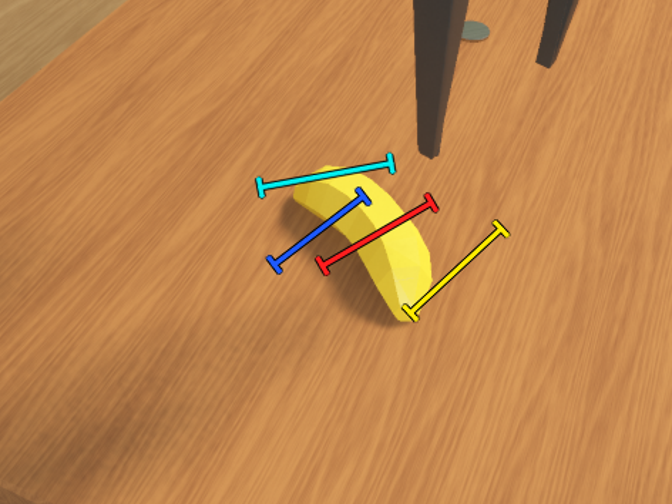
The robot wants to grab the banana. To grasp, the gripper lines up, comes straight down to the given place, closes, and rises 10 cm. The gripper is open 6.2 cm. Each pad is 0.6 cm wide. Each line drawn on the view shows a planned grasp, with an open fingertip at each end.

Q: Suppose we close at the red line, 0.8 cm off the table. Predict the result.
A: It's held firmly, and lifts cleanly.
